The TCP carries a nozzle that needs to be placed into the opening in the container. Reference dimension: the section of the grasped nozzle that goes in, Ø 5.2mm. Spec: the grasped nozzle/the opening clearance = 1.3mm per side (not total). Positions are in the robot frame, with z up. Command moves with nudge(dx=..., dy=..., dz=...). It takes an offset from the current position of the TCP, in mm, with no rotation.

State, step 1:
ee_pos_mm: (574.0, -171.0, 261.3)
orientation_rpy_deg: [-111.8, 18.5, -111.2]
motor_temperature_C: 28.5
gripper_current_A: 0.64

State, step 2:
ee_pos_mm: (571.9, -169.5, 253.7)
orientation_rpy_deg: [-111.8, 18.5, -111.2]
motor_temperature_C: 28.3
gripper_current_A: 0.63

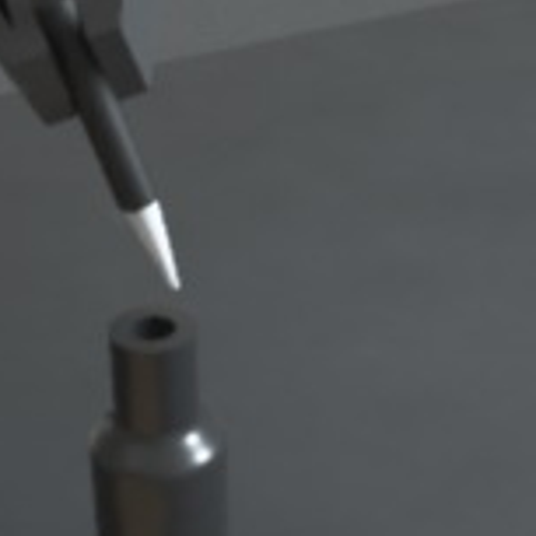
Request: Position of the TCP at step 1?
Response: (574.0, -171.0, 261.3)
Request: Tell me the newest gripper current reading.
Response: 0.63 A
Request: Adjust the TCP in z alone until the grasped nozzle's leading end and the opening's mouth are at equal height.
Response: nudge(dx=0.0, dy=0.0, dz=-6.4)
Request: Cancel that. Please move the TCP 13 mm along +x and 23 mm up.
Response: nudge(dx=13.0, dy=0.0, dz=23.0)
